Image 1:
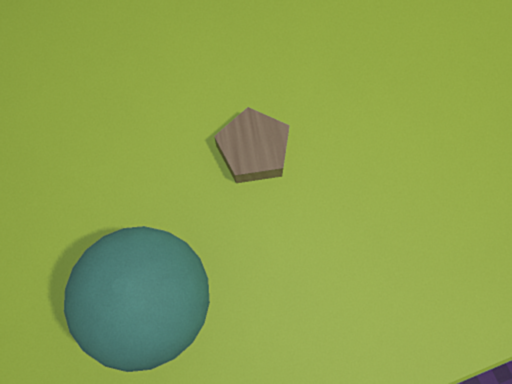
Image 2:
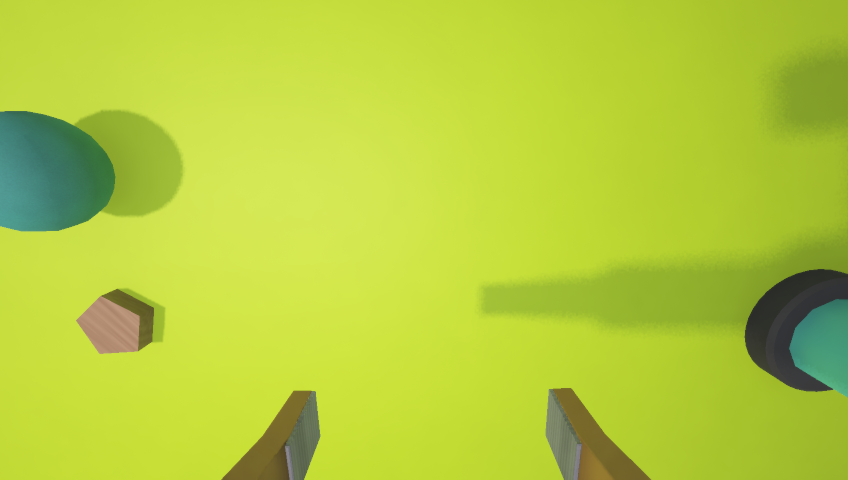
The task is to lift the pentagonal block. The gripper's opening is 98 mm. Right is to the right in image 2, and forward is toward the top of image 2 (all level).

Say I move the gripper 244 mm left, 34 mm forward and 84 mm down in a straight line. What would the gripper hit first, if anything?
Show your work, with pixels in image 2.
Path of the gripper's tip: (431, 412) to (53, 271)
Height above the table: 116 mm to 32 mm
Nothing is in the way.
Answer: Nothing
